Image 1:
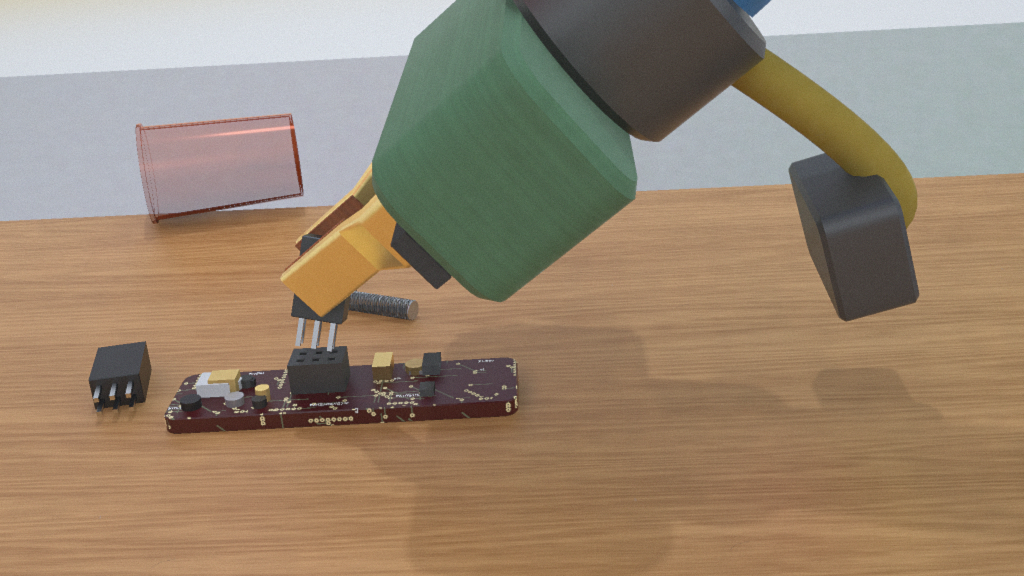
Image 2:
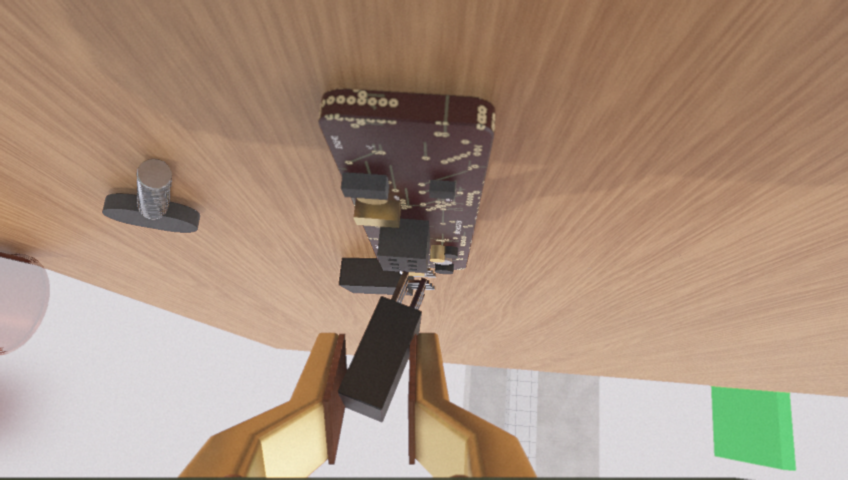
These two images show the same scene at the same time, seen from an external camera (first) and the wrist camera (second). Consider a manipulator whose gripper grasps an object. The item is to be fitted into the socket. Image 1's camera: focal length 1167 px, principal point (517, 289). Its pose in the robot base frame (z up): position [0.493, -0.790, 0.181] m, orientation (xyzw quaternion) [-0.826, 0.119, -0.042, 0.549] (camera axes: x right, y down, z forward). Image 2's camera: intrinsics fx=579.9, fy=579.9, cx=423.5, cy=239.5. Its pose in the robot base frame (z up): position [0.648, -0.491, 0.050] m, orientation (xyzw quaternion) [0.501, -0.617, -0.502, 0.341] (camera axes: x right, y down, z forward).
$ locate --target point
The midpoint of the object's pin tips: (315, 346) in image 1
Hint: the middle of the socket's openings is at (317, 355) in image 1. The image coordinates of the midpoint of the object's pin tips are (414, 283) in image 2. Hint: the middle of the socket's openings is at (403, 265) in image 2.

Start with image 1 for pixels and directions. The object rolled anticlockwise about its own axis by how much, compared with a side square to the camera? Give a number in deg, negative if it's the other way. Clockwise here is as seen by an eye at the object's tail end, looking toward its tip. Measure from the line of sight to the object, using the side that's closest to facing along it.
-9
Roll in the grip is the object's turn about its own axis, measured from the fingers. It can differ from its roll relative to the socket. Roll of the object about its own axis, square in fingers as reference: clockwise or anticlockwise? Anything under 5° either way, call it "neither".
neither
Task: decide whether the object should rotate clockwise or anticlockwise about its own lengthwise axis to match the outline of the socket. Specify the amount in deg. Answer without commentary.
anticlockwise, 1°
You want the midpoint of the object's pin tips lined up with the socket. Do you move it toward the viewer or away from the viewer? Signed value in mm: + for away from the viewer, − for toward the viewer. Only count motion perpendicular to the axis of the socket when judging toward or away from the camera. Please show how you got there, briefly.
Image 1: tip at (315, 346), socket at (317, 355)
Image 2: tip at (414, 283), socket at (403, 265)
Let g be the gap along the axis, d the offset away from image 1's camera, and s the offset to the right in image 1
s ≈ -0.3 mm
In image 1 it looks 2.9 mm out along the axis: 0.9 g + 0.43 d = 2.9
In image 2 it looks 3.5 mm across the axis (right is positive): -0.96 d - 0.29 s = 3.5
Solving: g = 4.9 mm, d = -3.6 mm
Final answer: 3.6
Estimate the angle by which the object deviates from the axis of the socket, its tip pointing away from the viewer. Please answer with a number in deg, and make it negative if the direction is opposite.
-13
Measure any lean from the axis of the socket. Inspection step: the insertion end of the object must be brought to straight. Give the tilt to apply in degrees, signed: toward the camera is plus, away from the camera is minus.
-13°
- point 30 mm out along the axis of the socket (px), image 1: (305, 270)
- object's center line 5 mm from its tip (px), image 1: (317, 331)
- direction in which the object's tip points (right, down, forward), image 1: [-0.16, 0.98, 0.12]
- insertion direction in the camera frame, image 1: [0.06, 0.92, 0.39]
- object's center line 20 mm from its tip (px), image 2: (385, 351)
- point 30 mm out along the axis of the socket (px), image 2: (392, 378)
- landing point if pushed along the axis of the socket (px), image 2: (416, 265)
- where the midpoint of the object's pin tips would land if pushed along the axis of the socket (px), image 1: (317, 360)
